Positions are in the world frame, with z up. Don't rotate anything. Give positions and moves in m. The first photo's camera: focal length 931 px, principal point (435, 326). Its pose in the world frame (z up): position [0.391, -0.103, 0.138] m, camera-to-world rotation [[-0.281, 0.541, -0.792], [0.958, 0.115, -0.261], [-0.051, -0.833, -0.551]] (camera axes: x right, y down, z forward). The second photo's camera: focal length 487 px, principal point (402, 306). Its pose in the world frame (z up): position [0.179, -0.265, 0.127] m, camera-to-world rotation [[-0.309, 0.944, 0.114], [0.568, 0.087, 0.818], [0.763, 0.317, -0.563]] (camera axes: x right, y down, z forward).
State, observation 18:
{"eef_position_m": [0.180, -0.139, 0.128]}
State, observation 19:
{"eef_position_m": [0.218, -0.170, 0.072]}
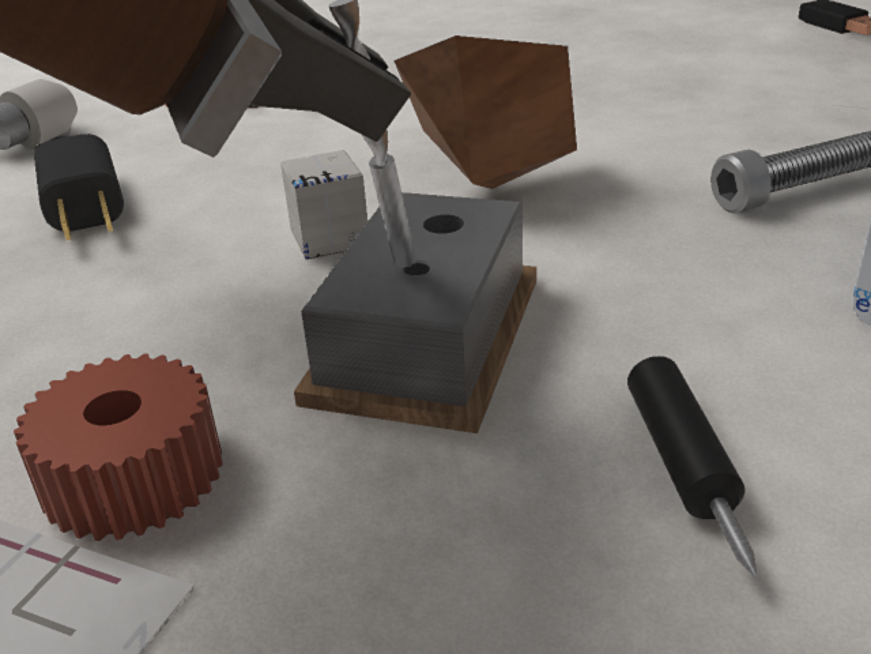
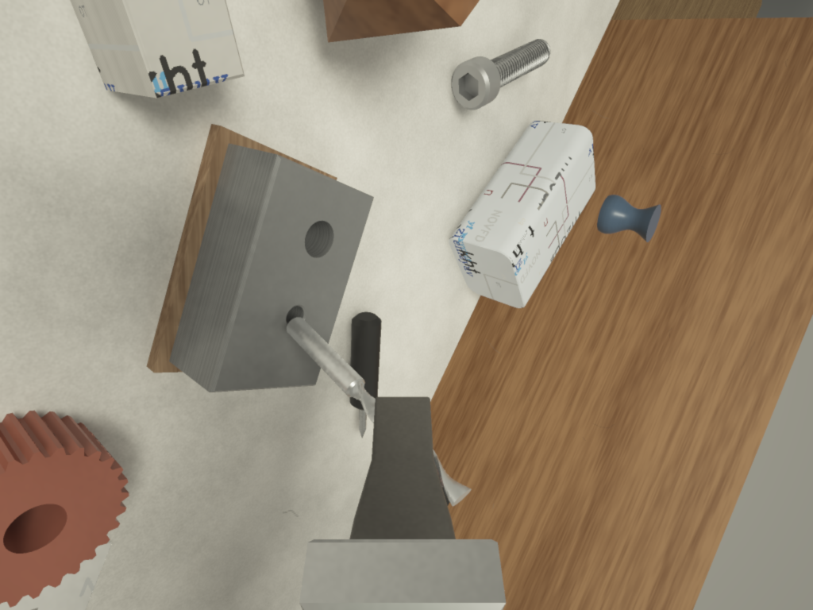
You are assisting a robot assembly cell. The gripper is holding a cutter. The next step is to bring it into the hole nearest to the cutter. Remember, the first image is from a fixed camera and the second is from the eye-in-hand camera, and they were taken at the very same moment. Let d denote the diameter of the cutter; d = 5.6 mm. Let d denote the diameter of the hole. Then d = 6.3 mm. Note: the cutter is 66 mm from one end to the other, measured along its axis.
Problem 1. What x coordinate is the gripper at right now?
0.218
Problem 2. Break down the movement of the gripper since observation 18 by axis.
[0.038, -0.031, -0.056]
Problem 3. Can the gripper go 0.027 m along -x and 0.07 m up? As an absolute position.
[0.191, -0.170, 0.142]
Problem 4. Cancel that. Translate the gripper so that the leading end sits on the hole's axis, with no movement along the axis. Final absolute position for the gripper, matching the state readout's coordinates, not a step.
[0.216, -0.168, 0.072]
